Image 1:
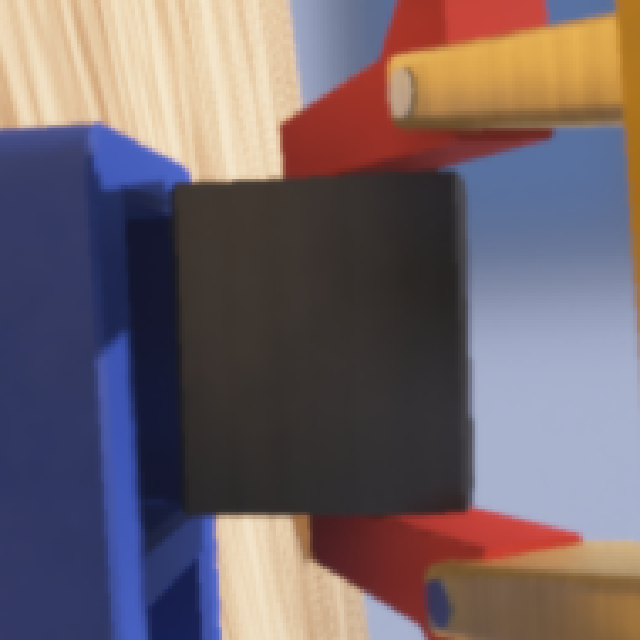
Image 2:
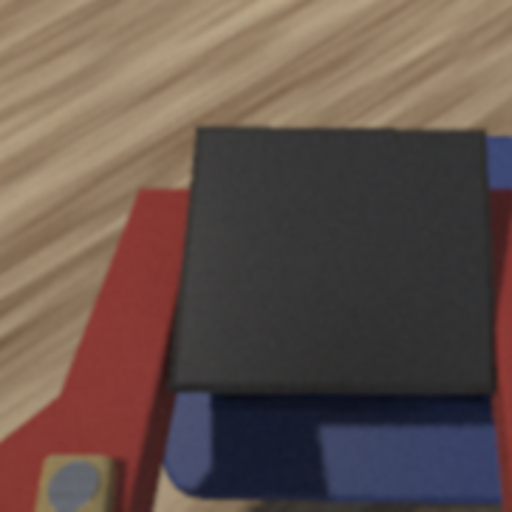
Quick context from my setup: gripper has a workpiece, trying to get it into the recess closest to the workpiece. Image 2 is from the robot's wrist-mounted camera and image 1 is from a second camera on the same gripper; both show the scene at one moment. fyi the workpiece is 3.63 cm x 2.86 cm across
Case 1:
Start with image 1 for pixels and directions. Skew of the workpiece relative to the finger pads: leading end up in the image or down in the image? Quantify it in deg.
up, 2°
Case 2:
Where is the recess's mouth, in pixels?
(168, 363)
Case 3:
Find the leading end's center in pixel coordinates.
(203, 344)
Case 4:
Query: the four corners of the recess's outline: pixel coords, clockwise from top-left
(125, 196), (187, 216), (203, 498), (146, 543)
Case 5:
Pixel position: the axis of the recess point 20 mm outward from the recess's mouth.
(333, 355)
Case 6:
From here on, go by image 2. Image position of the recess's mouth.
(355, 284)
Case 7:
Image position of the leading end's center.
(340, 279)
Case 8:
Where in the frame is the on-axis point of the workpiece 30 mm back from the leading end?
(338, 252)
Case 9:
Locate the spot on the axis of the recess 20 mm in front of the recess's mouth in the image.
(352, 263)
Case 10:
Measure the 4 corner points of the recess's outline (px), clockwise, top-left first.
(238, 178), (477, 181), (484, 402), (217, 399)
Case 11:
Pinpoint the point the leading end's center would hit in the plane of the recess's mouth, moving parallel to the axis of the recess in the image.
(341, 283)
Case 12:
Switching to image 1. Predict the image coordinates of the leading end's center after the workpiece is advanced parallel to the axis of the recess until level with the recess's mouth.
(167, 346)
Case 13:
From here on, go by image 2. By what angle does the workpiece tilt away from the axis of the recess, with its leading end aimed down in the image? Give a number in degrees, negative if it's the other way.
-2
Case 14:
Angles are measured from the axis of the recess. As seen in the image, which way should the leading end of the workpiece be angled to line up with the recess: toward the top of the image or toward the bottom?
bottom
